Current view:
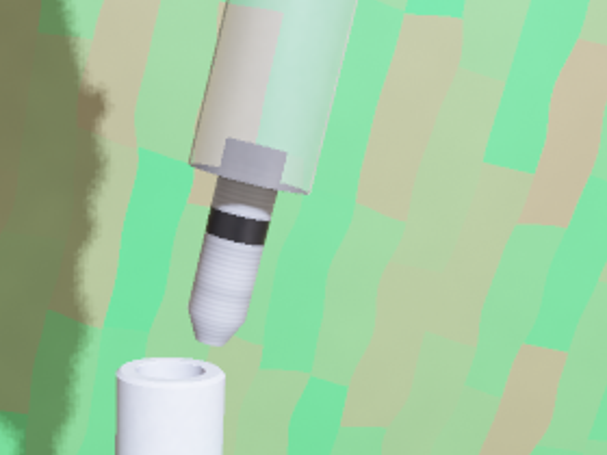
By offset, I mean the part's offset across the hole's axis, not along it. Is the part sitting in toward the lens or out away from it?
out

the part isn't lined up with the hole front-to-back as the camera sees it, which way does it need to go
forward, toward the camera

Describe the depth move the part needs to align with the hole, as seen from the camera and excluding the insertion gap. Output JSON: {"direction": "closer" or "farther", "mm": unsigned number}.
{"direction": "closer", "mm": 5.1}

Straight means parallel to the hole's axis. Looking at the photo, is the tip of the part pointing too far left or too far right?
It's pointing too far left.

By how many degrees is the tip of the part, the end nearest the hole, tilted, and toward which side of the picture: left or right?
11° to the left

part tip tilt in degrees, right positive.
-11

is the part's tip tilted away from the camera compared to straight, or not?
yes

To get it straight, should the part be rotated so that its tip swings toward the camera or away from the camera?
Toward the camera

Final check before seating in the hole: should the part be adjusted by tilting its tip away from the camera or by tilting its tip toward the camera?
It should be adjusted by tilting its tip 3° toward the camera.

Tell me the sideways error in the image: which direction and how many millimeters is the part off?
Right, 3.6 mm
